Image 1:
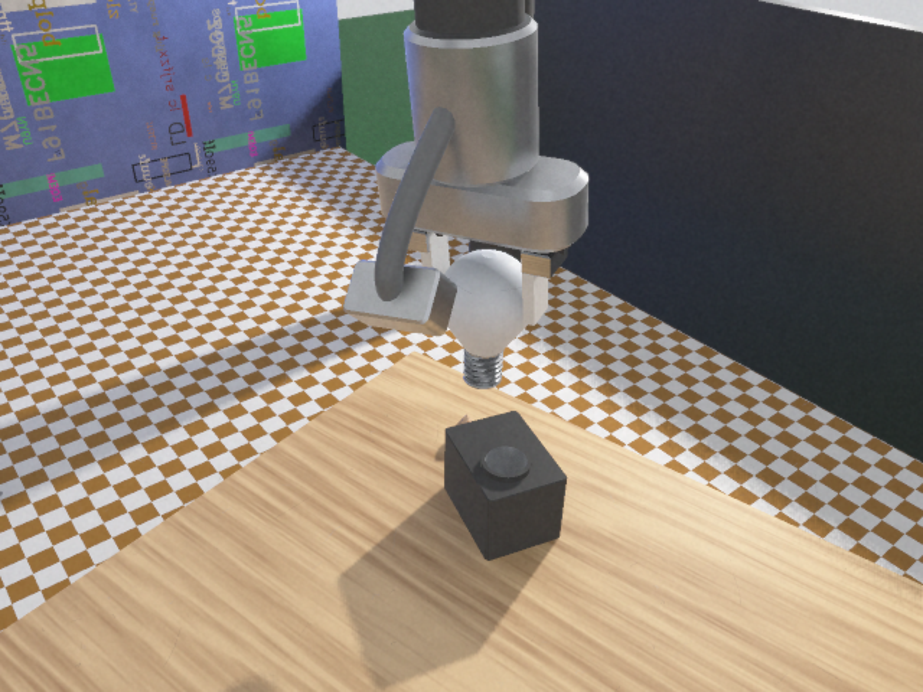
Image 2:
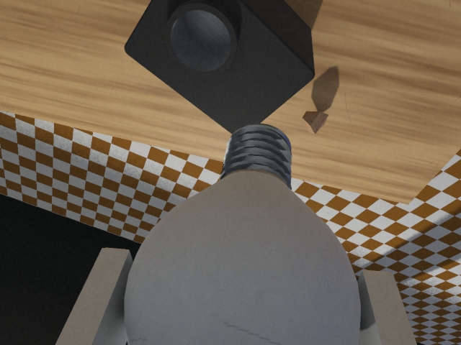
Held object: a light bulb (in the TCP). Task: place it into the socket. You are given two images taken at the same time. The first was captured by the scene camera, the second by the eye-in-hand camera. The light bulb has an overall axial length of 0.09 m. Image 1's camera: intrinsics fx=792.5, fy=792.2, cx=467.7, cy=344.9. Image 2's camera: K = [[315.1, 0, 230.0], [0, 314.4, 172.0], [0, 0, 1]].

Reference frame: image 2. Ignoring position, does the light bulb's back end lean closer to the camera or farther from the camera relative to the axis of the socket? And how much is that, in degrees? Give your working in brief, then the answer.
Leading end at (259, 147)
50 mm back along its center line: (245, 261)
If it were straight, that would be at (245, 258)
The difference has a component of 2.9 px farther from the camera
At about 1.89 px/mm, that's 2.9 / 1.89 = 1.5 mm
Its back end leans asin(1.5 / 50) = 2° that way, so its leading end points closer to the camera
Answer: Farther, 2°

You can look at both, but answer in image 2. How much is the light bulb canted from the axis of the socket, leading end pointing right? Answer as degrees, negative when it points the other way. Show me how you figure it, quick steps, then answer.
Leading end at (259, 147)
50 mm back along its center line: (245, 261)
If it were straight, that would be at (245, 258)
The difference has a component of 1.7 px right
At about 3.42 px/mm, that's 1.7 / 3.42 = 0.5 mm
Its back end leans asin(0.5 / 50) = 1° that way, so its leading end points left
Answer: -1

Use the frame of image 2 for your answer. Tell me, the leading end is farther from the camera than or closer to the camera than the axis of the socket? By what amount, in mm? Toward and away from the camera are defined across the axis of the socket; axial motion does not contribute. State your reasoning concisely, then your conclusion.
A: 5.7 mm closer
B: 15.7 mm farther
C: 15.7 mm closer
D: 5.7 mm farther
Image 2: leading end at (259, 147), socket at (200, 42)
Image 1: leading end at (482, 379), socket at (506, 460)
Let g be the gap along the axis, d the offset away from image 2's camera, and s the offset to the right in image 2
s ≈ 35.9 mm
In image 2 it looks 21.6 mm out along the axis: 0.44 g + 0.87 d - 0.25 s = 21.6
In image 1 it looks 51.3 mm out along the axis: 0.74 g + 0.54 d + 0.4 s = 51.3
Solving: g = 38.5 mm, d = 15.7 mm
Answer: B

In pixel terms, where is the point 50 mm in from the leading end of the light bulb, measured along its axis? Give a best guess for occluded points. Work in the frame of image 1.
(485, 312)

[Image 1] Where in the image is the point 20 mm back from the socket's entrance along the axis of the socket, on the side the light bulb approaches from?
(507, 436)

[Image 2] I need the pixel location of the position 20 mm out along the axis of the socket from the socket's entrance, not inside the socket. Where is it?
(189, 63)

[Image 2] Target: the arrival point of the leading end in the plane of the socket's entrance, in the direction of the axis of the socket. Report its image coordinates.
(266, 97)

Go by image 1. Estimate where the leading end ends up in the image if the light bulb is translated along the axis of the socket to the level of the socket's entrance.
(480, 424)
